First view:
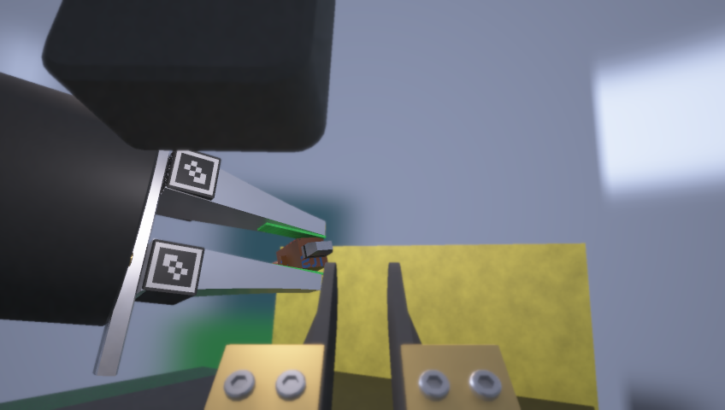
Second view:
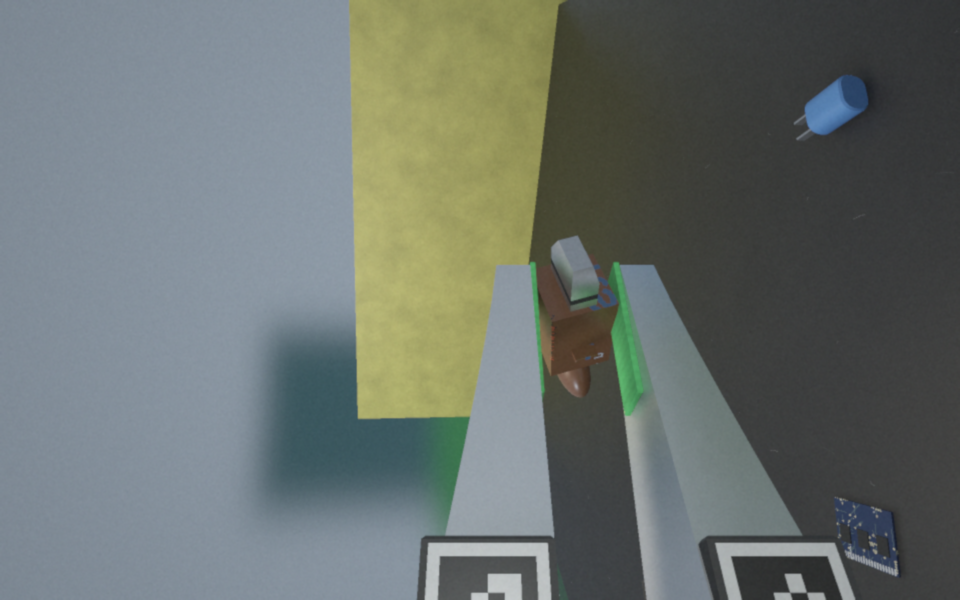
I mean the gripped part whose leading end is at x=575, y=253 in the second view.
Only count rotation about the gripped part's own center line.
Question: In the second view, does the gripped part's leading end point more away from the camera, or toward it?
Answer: Toward
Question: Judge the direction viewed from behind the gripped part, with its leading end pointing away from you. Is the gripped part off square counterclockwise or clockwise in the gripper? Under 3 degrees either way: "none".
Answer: Clockwise
